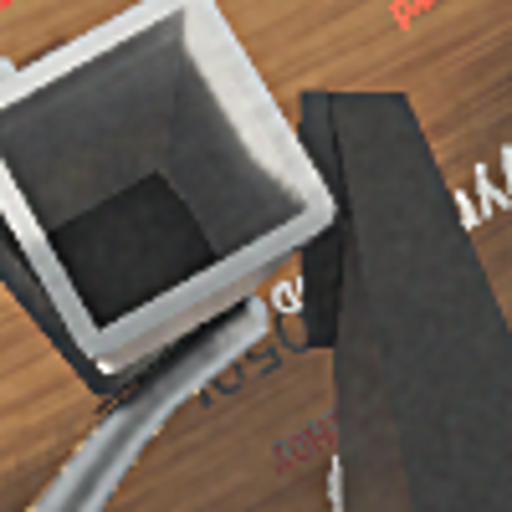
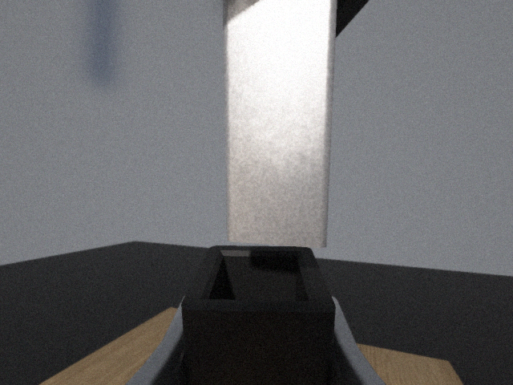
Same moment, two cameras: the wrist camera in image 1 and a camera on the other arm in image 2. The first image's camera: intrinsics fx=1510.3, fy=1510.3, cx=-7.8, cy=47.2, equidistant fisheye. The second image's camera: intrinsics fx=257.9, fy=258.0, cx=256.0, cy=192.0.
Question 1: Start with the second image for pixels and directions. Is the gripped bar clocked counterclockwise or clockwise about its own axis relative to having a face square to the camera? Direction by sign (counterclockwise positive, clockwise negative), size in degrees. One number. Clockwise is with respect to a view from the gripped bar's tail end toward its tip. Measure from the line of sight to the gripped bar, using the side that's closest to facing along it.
-6
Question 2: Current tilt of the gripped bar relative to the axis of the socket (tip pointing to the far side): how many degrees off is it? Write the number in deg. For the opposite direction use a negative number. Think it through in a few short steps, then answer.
Tip at (279, 229)
30 mm back along its center line: (281, 94)
If it were straight, that would be at (282, 93)
The difference has a component of 1.3 px to the far side
At about 0.83 px/mm, that's 1.3 / 0.83 = 1.6 mm
Its tail end leans asin(1.6 / 30) = 3° that way, so its tip points to the near side
Answer: -3
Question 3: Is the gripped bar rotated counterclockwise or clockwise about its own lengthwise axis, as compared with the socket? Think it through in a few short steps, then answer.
Across its tip, its midline runs from (238, 227) to (324, 232)
Matched to the socket, that would run from (236, 229) to (323, 230)
So it's rolled about 10° clockwise
Answer: Clockwise
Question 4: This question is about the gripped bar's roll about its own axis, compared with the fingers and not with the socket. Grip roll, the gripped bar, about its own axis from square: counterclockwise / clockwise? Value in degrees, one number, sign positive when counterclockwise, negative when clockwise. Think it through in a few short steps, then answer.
Across its tip, its midline runs from (238, 227) to (324, 232)
Square in the fingers, that would run from (248, 222) to (318, 239)
So it's rolled about 30° counterclockwise
Answer: 30
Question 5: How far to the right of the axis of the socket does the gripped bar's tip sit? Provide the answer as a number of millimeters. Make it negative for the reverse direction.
4.8
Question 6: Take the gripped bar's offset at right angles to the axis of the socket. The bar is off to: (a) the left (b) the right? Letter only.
b
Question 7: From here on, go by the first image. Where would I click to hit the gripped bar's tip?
(138, 261)
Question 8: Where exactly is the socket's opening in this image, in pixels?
(117, 236)
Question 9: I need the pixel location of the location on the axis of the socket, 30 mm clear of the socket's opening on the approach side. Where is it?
(103, 217)
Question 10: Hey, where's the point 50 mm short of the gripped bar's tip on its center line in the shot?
(141, 210)
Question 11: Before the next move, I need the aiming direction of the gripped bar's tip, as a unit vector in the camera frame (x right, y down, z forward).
[0.09, 0.23, 0.97]
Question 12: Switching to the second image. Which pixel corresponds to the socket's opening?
(259, 271)
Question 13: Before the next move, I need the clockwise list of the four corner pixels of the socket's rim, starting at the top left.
(223, 252), (296, 253), (309, 297), (207, 295)
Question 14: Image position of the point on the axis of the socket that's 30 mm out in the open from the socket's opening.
(259, 144)
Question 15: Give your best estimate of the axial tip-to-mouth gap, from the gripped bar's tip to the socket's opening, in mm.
10.5 mm
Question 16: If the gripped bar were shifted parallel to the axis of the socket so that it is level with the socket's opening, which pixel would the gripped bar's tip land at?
(279, 271)
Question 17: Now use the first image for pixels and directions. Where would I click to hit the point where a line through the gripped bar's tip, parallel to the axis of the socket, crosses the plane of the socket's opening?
(141, 266)
